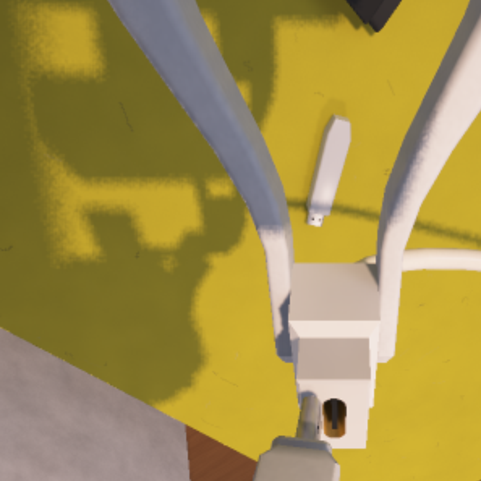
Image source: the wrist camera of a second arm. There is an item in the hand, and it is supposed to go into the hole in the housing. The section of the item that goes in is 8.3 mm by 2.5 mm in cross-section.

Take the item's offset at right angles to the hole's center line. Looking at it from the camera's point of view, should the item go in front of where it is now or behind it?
behind

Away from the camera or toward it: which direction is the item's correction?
Away from the camera.

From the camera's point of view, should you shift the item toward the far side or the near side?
The far side

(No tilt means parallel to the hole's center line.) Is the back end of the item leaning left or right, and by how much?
Left, 7°

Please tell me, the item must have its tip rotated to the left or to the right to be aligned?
To the left.

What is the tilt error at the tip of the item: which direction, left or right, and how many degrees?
Right, 7°

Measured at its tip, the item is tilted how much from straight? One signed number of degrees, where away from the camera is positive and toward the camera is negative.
-5°

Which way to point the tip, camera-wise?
Away from the camera.

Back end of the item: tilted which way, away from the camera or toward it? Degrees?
Away from the camera, 5°

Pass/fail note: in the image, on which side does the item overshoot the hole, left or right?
Left
